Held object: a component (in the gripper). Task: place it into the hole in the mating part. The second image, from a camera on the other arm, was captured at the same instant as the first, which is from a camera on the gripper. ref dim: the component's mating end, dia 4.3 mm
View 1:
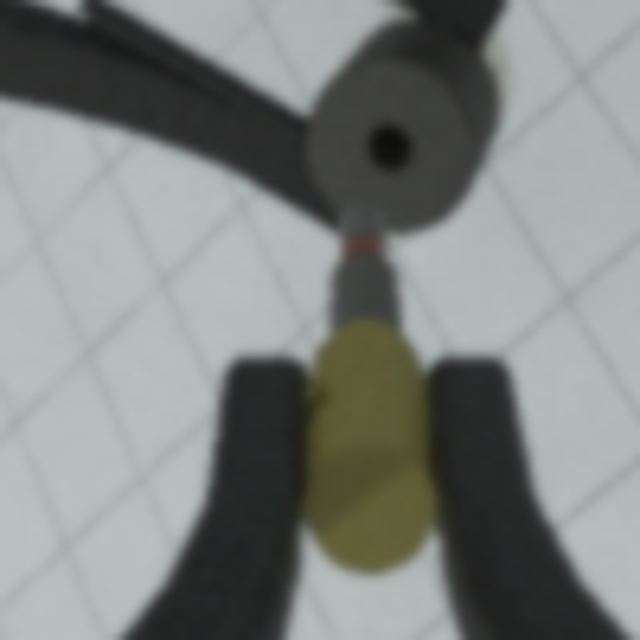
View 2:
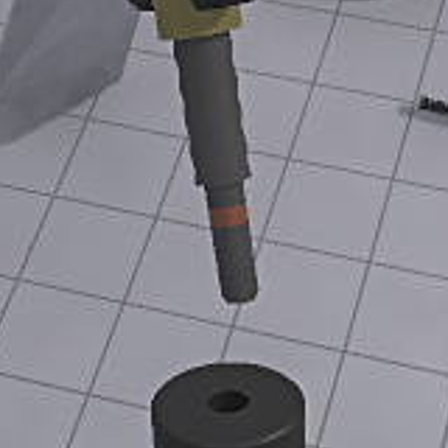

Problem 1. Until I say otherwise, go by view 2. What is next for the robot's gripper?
Tilt the component's rear end 7° right and 13° to the near side, pivoting on its tip. Move the component 2 mm left and 1 mm to the near side. Then push it straight in.
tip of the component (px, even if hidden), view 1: (362, 220)
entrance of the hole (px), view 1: (389, 147)
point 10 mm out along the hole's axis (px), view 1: (366, 183)
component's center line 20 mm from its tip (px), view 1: (365, 320)
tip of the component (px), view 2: (241, 299)
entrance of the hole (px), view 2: (227, 401)
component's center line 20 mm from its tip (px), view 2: (214, 120)
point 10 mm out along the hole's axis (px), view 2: (224, 327)
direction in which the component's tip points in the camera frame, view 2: [0.16, 0.92, 0.36]
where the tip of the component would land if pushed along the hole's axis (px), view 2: (244, 393)
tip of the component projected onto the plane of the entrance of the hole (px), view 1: (392, 171)
